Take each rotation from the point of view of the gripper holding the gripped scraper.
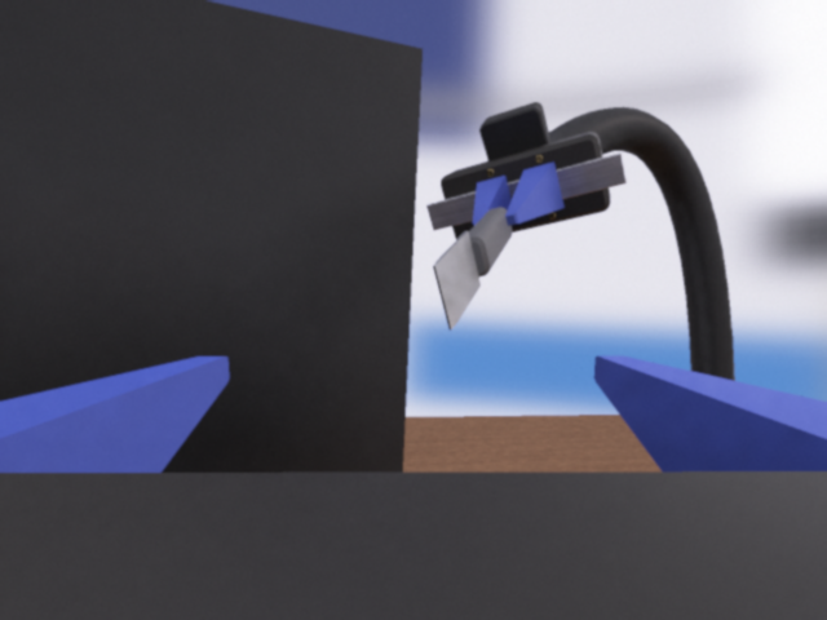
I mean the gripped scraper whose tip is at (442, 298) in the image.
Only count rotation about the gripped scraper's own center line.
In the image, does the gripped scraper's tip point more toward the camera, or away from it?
toward
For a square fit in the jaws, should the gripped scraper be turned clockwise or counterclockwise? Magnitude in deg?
2 deg clockwise
